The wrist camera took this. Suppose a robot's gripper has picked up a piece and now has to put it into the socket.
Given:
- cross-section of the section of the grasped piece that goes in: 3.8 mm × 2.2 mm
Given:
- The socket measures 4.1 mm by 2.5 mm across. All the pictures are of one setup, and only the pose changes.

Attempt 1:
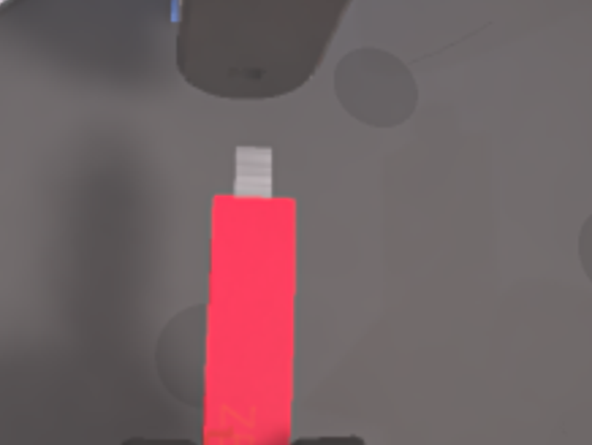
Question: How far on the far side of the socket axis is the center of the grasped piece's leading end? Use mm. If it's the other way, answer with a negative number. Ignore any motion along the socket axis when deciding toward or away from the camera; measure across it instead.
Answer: +2
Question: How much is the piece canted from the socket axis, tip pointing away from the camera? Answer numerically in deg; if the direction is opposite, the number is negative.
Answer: 0
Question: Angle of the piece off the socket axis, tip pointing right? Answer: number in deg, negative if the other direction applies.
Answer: +2
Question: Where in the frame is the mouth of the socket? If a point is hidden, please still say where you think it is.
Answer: x=246, y=74
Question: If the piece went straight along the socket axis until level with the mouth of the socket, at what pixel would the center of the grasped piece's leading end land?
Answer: x=251, y=84
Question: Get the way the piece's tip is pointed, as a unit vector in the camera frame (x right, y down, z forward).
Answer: [0.05, -0.96, 0.27]

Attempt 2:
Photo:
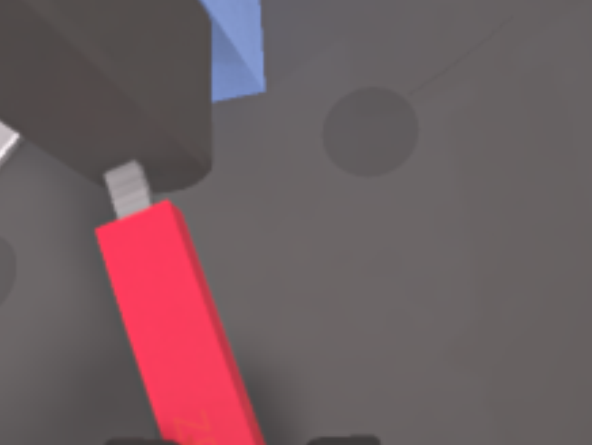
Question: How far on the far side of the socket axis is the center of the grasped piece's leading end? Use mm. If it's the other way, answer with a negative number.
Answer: -3
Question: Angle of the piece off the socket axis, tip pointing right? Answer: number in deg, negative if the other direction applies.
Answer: -19
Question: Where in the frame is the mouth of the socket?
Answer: x=144, y=174
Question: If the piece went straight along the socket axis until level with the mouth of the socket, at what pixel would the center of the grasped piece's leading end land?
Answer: x=123, y=162
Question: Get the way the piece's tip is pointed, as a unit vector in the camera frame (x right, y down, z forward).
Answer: [-0.32, -0.90, 0.29]
